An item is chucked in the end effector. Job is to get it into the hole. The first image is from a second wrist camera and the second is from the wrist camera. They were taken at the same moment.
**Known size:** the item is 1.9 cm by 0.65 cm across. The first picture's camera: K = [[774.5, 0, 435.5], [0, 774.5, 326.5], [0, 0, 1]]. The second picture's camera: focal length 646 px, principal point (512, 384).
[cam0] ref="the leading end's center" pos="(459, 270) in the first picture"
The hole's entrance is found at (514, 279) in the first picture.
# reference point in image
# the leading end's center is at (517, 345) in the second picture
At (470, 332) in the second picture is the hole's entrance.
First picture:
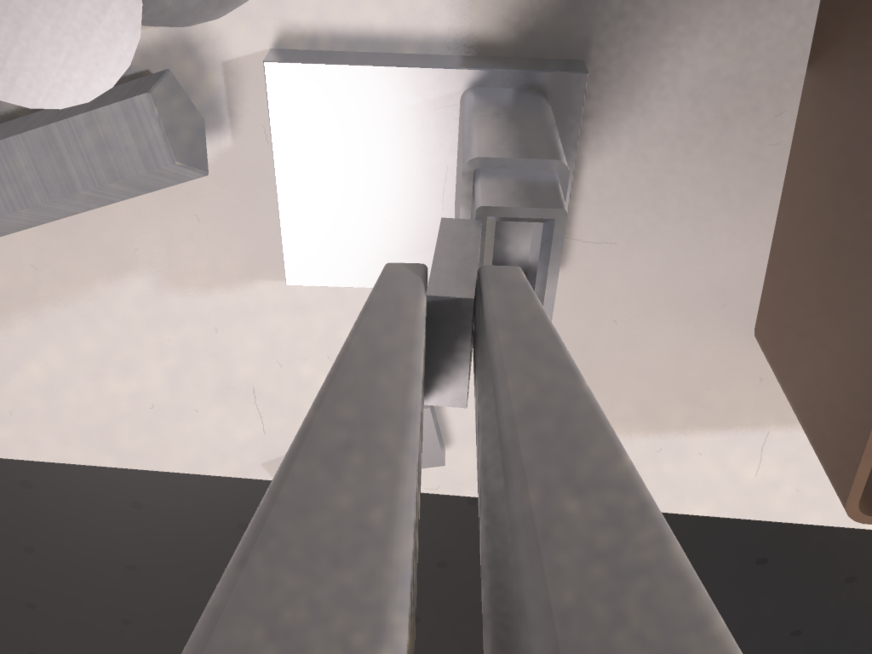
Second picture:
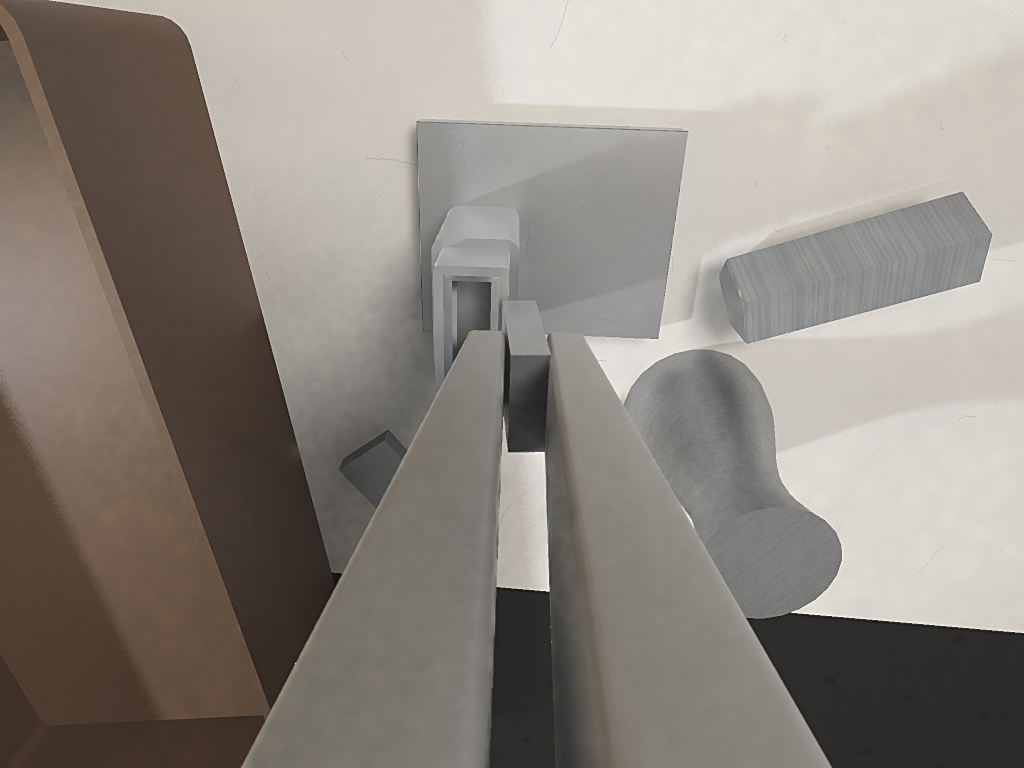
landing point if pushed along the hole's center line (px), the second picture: (517, 343)
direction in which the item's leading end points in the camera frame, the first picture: [0.09, -0.56, 0.83]
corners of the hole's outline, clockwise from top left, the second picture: (451, 283), (491, 284), (489, 379), (451, 378)
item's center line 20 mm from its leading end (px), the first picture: (449, 339)
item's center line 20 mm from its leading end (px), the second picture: (526, 394)
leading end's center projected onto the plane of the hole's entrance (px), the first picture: (459, 268)
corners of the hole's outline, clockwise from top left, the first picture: (496, 225), (544, 227), (531, 328), (487, 327)
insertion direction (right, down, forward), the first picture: [0.01, -0.60, 0.80]
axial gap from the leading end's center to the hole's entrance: 1 mm
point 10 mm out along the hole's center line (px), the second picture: (467, 353)
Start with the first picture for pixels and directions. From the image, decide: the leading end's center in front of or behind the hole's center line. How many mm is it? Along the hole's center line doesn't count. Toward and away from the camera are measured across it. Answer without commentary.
in front, 3 mm
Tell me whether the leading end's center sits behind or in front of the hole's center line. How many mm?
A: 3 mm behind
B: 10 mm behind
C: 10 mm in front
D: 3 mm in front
D
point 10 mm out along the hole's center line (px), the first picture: (518, 314)
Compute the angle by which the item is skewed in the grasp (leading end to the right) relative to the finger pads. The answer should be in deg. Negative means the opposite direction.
+5
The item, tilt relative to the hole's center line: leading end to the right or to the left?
right
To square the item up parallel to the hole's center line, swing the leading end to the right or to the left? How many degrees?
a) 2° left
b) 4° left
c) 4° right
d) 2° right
b
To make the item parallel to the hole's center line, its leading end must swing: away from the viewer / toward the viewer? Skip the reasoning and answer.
toward
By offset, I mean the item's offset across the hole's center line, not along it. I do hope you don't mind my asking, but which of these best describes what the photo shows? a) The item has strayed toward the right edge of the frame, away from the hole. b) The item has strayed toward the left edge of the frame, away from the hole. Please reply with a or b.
b
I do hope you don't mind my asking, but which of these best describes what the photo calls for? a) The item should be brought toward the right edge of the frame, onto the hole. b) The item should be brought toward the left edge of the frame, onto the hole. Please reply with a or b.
a
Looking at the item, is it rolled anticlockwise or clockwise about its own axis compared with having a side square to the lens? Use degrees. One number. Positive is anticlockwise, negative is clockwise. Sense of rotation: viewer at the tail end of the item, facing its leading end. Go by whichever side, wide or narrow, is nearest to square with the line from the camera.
+4
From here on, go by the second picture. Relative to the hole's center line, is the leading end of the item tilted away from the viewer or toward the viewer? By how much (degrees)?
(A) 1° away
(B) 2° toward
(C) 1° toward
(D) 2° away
B
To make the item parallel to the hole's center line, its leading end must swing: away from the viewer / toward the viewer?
away
